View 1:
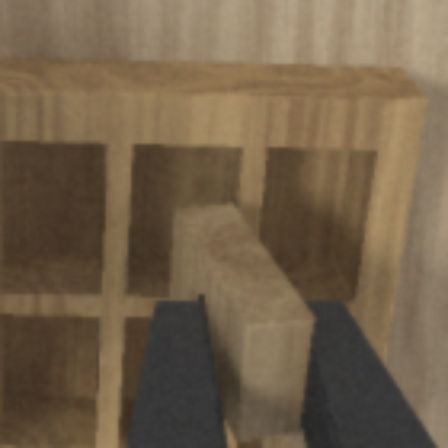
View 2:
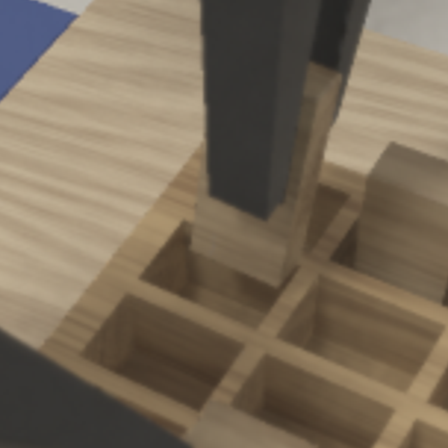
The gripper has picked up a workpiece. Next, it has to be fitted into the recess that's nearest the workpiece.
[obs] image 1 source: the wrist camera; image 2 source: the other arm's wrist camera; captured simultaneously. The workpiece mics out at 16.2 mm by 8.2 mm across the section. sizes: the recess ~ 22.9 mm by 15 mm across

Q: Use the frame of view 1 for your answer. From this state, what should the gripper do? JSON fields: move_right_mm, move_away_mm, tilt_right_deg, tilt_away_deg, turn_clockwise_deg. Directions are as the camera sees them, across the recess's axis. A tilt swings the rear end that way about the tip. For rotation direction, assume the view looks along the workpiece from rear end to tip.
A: {"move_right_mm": -1.4, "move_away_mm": -4.1, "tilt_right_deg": -10, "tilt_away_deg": -6, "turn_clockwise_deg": 1}

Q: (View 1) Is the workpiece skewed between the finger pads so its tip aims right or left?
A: Left
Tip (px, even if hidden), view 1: [199, 257]
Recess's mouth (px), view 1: [182, 223]
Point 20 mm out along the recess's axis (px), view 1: [194, 285]
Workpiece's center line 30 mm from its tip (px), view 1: [268, 371]
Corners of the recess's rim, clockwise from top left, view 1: [132, 144], [243, 146], [228, 298], [125, 296]
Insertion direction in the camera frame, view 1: [0.00, -0.48, 0.88]
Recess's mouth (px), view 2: [218, 272]
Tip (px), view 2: [244, 257]
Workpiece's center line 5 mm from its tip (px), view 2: [249, 231]
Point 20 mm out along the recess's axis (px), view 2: [216, 179]
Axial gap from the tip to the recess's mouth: 0.32 cm
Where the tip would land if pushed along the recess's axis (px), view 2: [244, 271]
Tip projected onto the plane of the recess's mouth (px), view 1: [197, 248]

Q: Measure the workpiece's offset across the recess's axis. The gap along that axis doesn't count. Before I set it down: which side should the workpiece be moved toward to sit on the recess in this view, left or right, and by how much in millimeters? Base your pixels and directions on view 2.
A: Left, 4.3 millimeters

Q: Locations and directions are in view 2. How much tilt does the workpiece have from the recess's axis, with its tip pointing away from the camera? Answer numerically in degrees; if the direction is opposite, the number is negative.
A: -8

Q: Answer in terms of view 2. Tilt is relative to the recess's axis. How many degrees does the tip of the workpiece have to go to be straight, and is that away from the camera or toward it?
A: 8°, away from the camera
